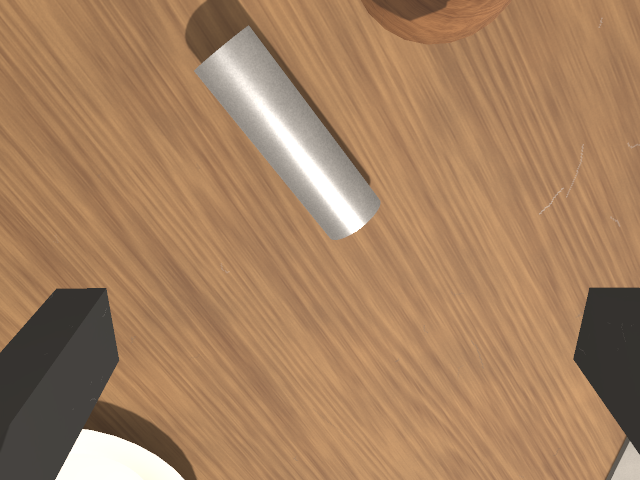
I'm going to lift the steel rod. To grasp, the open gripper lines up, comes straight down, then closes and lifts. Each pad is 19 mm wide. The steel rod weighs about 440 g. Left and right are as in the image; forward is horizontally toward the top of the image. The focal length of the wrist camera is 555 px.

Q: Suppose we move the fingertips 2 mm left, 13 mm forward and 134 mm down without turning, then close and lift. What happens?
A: It's held firmly, and lifts cleanly.
